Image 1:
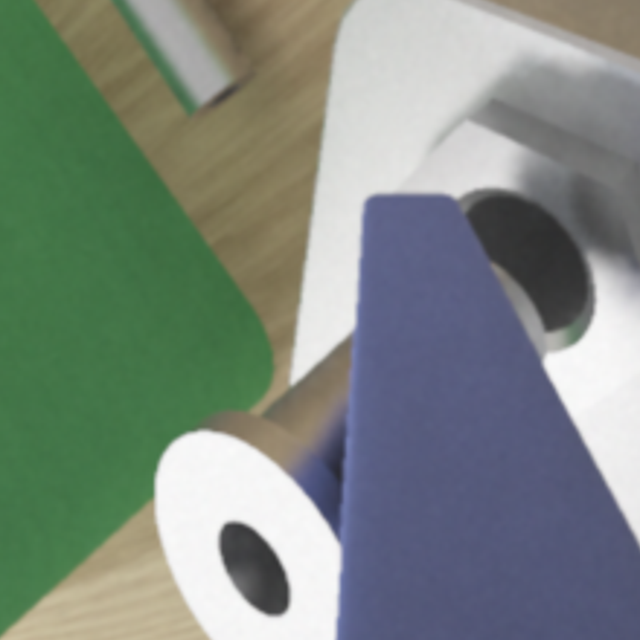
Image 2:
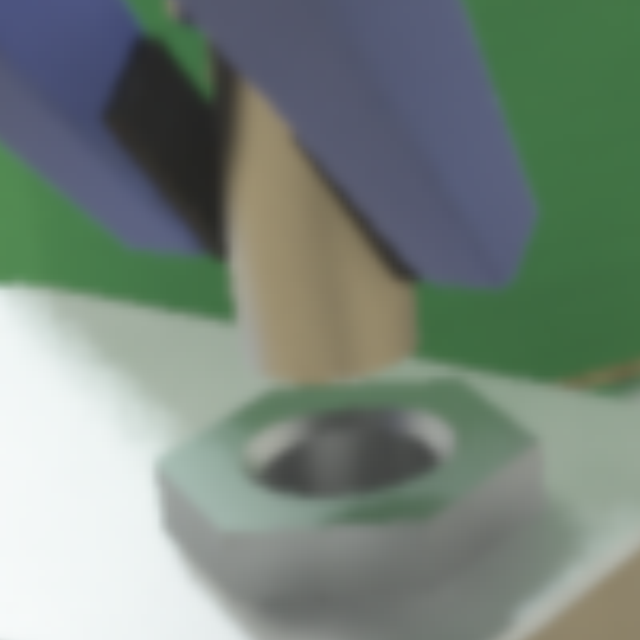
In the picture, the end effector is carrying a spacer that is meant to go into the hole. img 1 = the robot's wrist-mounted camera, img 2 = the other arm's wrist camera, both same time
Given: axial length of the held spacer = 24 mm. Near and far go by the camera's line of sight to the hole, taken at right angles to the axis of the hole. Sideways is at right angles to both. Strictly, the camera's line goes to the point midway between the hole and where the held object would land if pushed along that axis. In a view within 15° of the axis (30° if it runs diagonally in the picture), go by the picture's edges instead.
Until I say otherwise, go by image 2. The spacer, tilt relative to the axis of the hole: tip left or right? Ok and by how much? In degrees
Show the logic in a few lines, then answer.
Tip at [330, 347]
10 mm back along its center line: [314, 192]
If it were straight, that would be at [313, 192]
The difference has a component of 0.3 px right
At about 17.46 px/mm, that's 0.3 / 17.46 = 0.0 mm
Its tail end leans asin(0.0 / 10) = 0° that way
Answer: 0 degrees

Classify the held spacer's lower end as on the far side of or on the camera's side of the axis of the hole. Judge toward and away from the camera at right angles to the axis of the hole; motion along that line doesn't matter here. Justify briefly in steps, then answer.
Image 2: tip at [330, 347], hole at [347, 450]
Image 1: tip at [476, 323], hole at [513, 270]
Let g be the gap along the axis, d the offset away from image 2's camera, and s the offset to the right in image 2
s ≈ -0.3 mm
In image 2 it looks 6.3 mm out along the axis: 0.91 g + 0.42 d = 6.3
In image 1 it looks 0.6 mm across the axis (right is positive): -0.44 d - 0.9 s = 0.6
Solving: g = 7.3 mm, d = -0.7 mm
Answer: camera's side

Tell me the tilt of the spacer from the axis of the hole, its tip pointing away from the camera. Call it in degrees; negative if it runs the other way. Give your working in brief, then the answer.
Tip at [330, 347]
10 mm back along its center line: [314, 192]
If it were straight, that would be at [313, 192]
The difference has a component of 0.0 px away from the camera
At about 5.89 px/mm, that's 0.0 / 5.89 = 0.0 mm
Its tail end leans asin(0.0 / 10) = 0° that way
Answer: 0
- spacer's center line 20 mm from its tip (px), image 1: [300, 516]
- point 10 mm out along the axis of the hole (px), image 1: [447, 341]
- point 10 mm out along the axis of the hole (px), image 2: [331, 300]
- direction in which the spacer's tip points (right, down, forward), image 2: [0.01, 0.93, 0.36]
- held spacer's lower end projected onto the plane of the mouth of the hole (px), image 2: [342, 455]
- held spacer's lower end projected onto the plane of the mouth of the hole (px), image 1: [522, 273]
